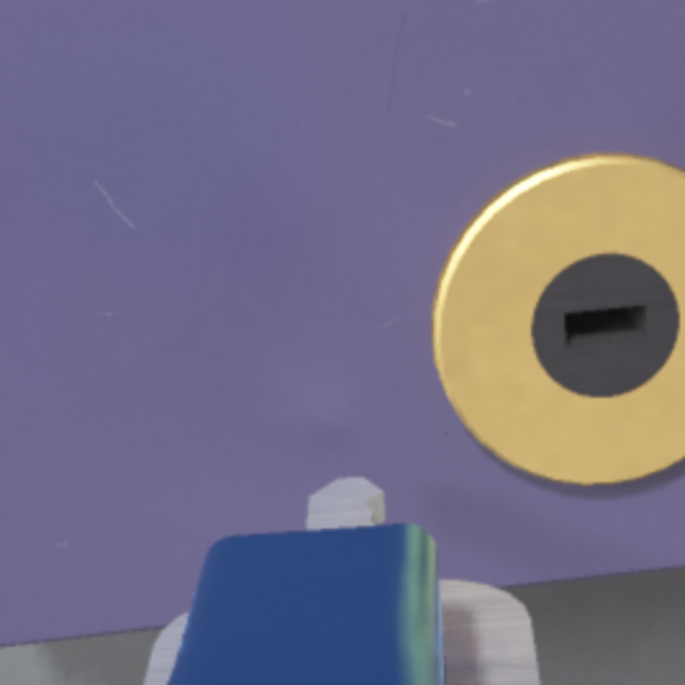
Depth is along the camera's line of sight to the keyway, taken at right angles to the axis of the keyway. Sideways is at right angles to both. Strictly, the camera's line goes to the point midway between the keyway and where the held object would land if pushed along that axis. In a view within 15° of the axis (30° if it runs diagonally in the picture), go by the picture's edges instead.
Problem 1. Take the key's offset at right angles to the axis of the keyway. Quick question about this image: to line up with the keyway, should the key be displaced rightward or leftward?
It should be displaced rightward.
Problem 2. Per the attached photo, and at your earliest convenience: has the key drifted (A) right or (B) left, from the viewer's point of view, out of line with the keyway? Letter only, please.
B
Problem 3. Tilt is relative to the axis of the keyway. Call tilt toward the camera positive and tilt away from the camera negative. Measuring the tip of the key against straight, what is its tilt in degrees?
-4°
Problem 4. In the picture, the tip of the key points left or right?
right
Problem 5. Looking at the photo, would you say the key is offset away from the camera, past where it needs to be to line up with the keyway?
Yes
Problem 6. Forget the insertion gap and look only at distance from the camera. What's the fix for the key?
Move it toward the camera.
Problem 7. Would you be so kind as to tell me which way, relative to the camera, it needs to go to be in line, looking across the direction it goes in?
Toward the camera
